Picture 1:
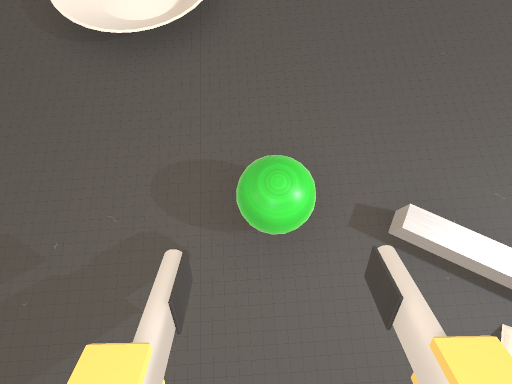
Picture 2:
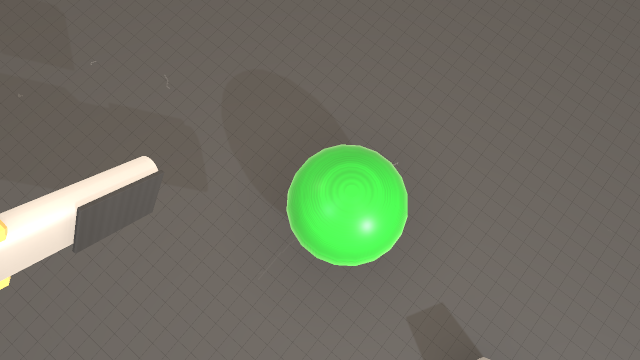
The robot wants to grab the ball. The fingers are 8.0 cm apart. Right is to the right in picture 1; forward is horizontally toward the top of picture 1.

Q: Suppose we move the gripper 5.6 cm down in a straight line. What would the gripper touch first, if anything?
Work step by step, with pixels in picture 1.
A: Path of the gripper's tip: [279, 263] to [272, 268]
Height above the table: 7.1 cm to 1.5 cm
Nothing is in the way.
Answer: Nothing
